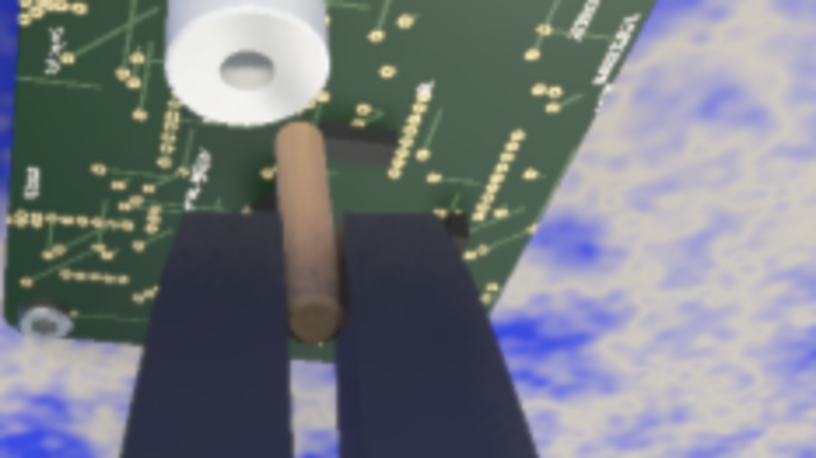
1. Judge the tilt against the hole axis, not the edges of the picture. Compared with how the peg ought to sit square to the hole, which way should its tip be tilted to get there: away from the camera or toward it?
Toward it
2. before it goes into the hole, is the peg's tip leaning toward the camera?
no
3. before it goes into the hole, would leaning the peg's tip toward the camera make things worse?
no
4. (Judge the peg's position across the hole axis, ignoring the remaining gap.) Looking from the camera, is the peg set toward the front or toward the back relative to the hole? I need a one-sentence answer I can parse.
It is set toward the back.
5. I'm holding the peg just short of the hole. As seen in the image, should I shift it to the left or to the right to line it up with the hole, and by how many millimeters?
To the left, 4.4 mm
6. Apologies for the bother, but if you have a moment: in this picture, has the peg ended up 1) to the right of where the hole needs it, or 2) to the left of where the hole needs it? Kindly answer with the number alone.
1
